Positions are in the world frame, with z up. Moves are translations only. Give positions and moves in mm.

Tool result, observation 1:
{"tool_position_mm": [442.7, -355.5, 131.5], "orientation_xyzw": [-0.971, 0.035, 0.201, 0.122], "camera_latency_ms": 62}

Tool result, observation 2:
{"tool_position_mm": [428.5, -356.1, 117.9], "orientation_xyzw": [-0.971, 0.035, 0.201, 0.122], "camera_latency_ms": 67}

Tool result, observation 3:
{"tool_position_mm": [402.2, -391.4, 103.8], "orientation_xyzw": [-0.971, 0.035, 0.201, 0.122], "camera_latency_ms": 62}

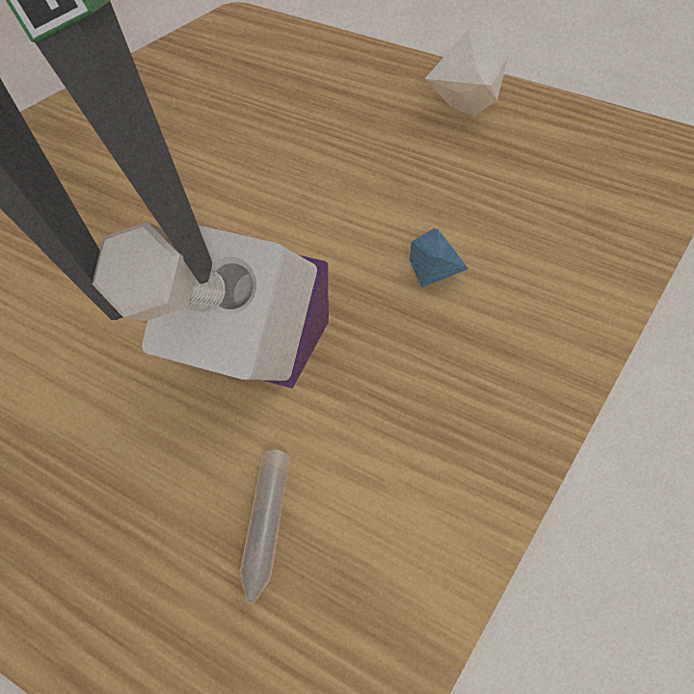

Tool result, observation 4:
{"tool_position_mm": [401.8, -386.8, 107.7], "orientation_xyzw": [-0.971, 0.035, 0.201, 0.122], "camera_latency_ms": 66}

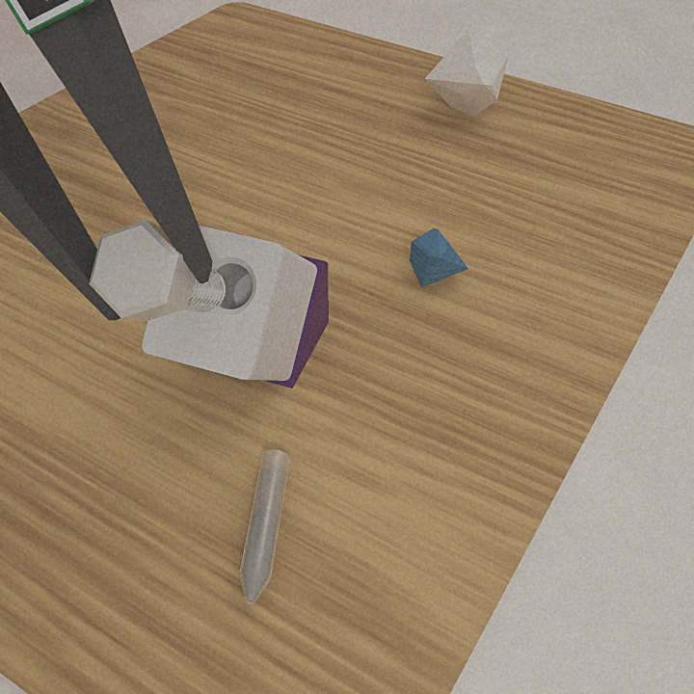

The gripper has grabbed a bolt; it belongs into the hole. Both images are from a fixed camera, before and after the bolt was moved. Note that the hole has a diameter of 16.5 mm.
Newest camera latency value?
66 ms
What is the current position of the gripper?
[401.8, -386.8, 107.7]
